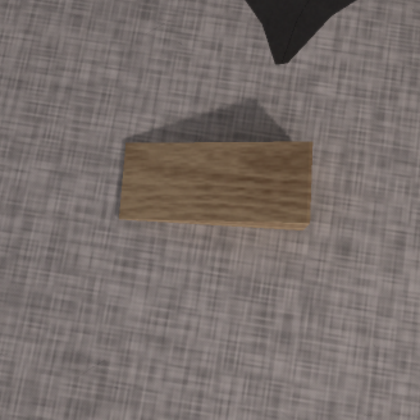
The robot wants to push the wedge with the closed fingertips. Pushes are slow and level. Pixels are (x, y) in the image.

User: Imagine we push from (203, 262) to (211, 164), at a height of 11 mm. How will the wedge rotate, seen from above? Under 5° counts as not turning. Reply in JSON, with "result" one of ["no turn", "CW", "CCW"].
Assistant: {"result": "CW"}
